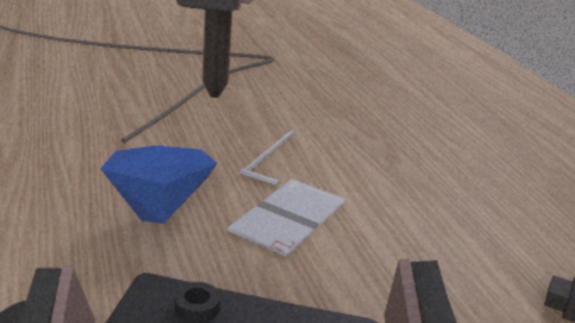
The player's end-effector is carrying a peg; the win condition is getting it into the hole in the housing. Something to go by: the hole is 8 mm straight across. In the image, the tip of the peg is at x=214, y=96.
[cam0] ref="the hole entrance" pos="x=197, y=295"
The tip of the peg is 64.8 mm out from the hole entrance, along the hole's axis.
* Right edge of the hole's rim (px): x=210, y=296
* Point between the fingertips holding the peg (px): x=217, y=3
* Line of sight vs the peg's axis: 69°
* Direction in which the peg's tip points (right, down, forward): [-0.05, 0.90, 0.44]
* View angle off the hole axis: 49°
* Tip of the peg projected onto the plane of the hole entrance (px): x=210, y=283
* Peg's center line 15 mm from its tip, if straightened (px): x=216, y=43
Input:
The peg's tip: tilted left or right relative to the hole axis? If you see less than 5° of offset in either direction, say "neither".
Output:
neither
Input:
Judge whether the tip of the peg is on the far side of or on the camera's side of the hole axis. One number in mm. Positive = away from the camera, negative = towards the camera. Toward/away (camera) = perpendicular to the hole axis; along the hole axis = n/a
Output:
6.3
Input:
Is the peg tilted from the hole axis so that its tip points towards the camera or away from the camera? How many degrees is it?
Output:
3° towards
